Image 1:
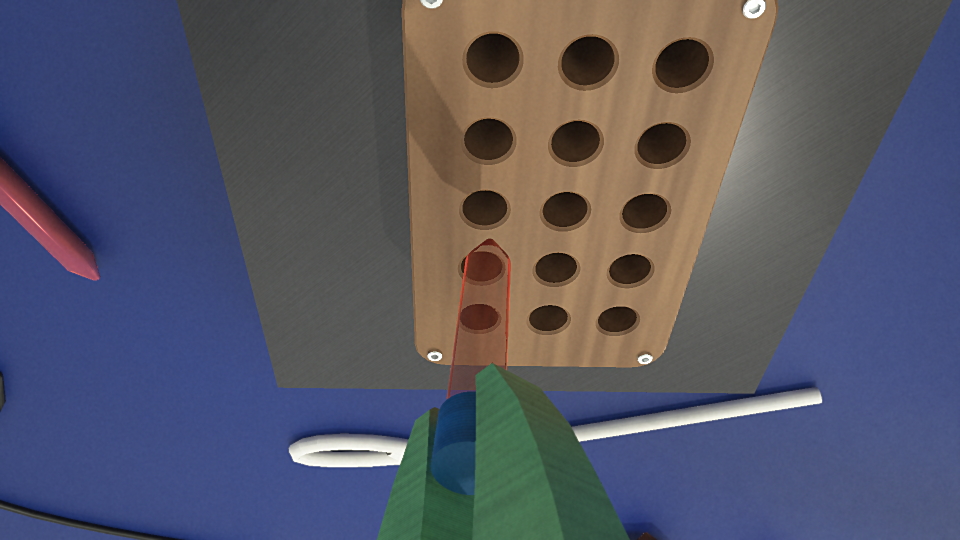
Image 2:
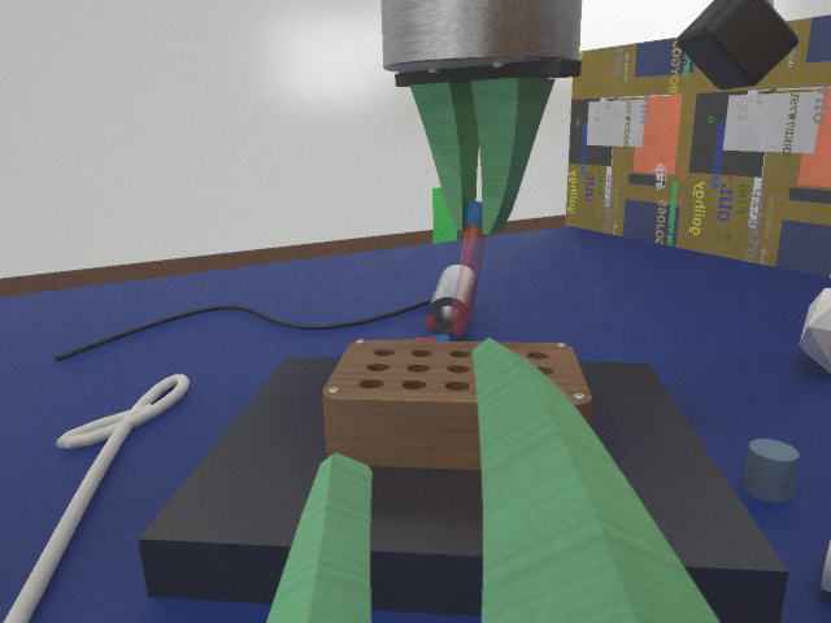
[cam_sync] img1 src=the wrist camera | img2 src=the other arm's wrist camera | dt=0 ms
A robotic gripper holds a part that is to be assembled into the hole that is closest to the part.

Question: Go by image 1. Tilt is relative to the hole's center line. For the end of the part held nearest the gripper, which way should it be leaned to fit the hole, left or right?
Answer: right
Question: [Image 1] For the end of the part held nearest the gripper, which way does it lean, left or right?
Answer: left
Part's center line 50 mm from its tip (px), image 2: (477, 229)
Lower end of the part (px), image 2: (458, 334)
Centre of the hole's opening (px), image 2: (460, 353)
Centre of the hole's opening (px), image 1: (484, 210)
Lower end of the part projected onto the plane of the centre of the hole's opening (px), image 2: (458, 353)
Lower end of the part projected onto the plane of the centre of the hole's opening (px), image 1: (488, 214)
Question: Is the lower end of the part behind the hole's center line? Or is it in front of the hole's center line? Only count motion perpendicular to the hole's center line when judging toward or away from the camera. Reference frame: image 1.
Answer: Behind
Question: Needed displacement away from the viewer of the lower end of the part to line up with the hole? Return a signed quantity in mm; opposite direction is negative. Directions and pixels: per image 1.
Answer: -1.2
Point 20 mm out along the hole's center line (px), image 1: (486, 271)
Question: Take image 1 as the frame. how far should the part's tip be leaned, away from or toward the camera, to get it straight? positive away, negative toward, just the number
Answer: -10°
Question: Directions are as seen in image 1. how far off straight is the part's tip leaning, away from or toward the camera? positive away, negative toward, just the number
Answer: +10°
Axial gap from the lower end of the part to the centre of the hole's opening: 9.9 mm
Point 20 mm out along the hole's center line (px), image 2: (460, 313)
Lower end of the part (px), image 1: (489, 243)
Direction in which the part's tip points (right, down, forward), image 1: [0.06, -0.55, 0.83]
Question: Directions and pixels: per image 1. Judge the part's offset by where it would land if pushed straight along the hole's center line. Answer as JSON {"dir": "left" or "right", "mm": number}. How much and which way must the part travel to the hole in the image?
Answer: {"dir": "left", "mm": 0.9}
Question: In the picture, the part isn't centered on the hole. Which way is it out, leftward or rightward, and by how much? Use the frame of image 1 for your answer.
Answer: Rightward, 0.9 mm
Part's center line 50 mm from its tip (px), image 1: (475, 407)
